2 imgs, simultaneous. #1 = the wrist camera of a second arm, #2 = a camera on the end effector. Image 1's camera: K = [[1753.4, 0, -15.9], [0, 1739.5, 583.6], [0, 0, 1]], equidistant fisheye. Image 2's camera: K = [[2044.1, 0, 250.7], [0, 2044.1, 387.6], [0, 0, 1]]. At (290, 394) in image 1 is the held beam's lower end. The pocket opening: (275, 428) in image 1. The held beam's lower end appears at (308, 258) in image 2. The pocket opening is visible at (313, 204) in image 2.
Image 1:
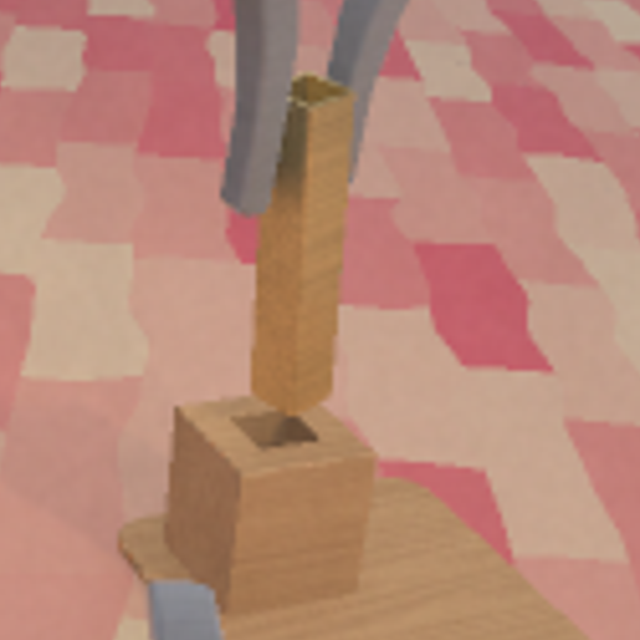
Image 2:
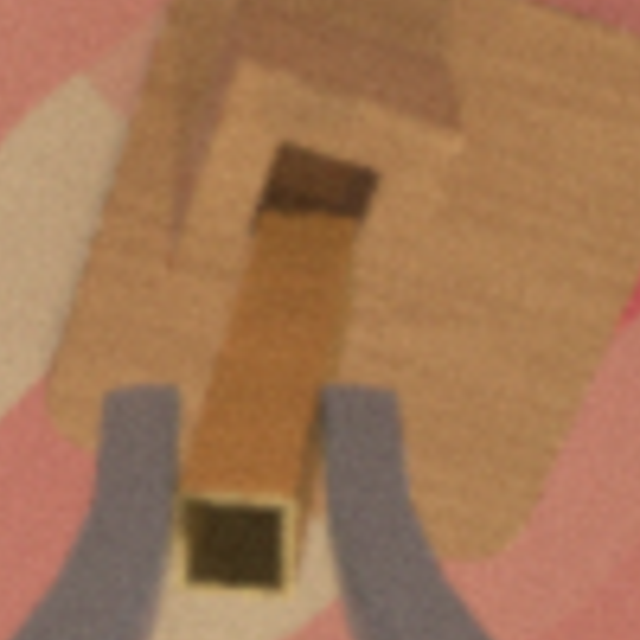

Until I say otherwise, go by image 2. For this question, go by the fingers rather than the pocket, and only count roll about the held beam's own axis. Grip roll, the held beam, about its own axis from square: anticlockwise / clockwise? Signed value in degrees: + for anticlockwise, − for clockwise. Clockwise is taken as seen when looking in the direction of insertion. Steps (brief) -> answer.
Across its tip, its midline runs from (260, 255) to (355, 261)
Square in the fingers, that would run from (260, 255) to (355, 260)
So it's rolled about 0°
Answer: 0
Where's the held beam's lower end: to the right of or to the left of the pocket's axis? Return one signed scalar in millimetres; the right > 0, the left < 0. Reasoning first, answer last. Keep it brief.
Tip at (308, 258), pocket at (313, 204)
Gap along the axis ≈ 8.0 mm
Pushed straight in, it lands at (306, 230)
Its miss has a component of 8.1 px to the left
Scale that way ≈ 9.23 px/mm
Offset = 8.1 / 9.23 = 0.9 mm
Answer: -0.9
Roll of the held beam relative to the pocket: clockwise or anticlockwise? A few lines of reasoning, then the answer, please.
Across its tip, its midline runs from (260, 255) to (355, 261)
Matched to the pocket, that would run from (263, 242) to (352, 274)
So it's rolled about 18° anticlockwise
Answer: Anticlockwise
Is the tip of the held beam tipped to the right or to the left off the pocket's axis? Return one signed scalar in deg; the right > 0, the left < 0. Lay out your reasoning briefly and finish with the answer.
Tip at (308, 258)
50 mm back along its center line: (243, 512)
If it were straight, that would be at (319, 483)
The difference has a component of 77.7 px to the left
At about 11.96 px/mm, that's 77.7 / 11.96 = 6.5 mm
Its back end leans asin(6.5 / 50) = 7° that way, so its tip points to the right
Answer: 7
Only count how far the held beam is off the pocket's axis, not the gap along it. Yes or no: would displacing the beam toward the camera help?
Yes
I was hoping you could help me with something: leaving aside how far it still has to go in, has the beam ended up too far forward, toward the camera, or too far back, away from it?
back
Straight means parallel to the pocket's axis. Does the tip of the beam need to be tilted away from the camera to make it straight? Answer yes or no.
yes
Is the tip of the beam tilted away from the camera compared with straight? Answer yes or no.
no
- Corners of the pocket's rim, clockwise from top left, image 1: (228, 417), (289, 409), (322, 440), (260, 449)
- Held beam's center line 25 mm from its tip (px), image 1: (299, 263)
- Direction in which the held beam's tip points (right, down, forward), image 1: [0.04, 0.76, 0.64]
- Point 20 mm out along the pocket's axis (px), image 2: (317, 275)
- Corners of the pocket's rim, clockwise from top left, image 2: (279, 138), (383, 172), (346, 268), (244, 236)
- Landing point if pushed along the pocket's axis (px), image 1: (285, 436)
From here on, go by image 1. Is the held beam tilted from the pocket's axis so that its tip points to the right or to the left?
Right
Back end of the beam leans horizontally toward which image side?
Left
